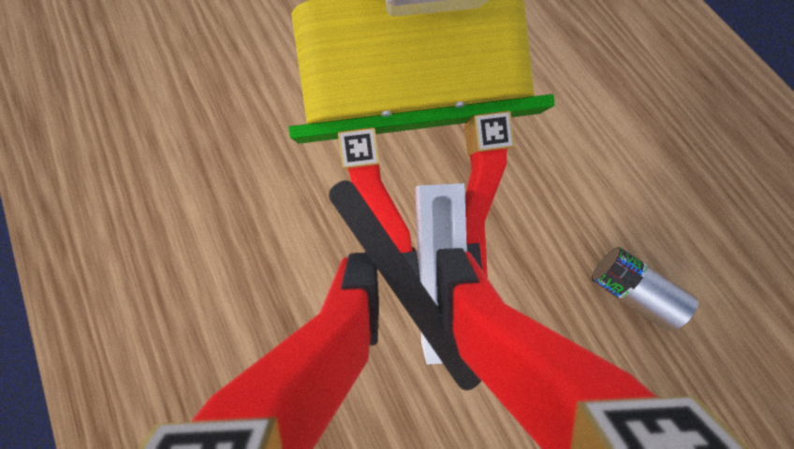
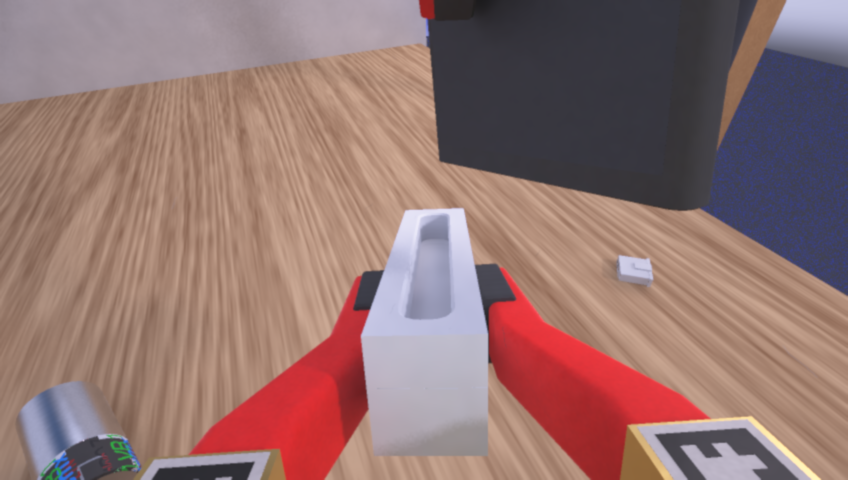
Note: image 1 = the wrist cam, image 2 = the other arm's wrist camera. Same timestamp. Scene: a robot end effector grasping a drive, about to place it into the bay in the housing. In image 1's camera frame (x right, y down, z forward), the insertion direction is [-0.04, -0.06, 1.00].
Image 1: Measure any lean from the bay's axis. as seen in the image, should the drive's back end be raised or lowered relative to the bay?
it should be lowered.
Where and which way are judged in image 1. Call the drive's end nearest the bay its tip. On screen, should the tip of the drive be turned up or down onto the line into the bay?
up
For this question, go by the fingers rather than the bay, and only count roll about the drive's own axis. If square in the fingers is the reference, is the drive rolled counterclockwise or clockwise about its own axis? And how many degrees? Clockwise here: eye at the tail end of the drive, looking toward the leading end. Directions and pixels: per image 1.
Counterclockwise, 32°
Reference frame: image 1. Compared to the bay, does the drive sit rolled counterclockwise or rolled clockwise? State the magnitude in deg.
Counterclockwise, 32°
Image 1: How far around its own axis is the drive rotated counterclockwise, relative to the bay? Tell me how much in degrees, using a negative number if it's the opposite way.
32
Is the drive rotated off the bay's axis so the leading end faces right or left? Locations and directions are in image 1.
Left
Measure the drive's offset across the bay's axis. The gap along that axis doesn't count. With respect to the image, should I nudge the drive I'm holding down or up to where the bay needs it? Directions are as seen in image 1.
down
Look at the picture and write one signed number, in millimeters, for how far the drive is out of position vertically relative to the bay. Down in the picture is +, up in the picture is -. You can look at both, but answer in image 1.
-7.8 mm
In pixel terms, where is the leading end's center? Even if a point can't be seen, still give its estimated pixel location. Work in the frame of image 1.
[395, 265]
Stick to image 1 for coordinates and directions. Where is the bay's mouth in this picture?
[445, 275]
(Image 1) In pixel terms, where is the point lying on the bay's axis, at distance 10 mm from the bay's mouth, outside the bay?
[449, 279]
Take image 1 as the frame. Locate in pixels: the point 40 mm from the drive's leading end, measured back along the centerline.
[405, 283]
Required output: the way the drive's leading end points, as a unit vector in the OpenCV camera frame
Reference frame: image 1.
[-0.08, -0.01, 1.00]
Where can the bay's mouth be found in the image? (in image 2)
[431, 248]
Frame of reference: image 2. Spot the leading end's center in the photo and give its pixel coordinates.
[532, 175]
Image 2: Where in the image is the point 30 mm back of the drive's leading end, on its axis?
[531, 20]
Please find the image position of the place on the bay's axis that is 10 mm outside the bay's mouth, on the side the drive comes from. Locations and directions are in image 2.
[429, 210]
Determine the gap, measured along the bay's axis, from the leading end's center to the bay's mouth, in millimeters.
19.3 mm
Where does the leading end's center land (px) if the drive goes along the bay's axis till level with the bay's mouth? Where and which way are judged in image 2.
[529, 258]
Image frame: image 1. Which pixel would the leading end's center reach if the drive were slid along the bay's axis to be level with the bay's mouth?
[393, 258]
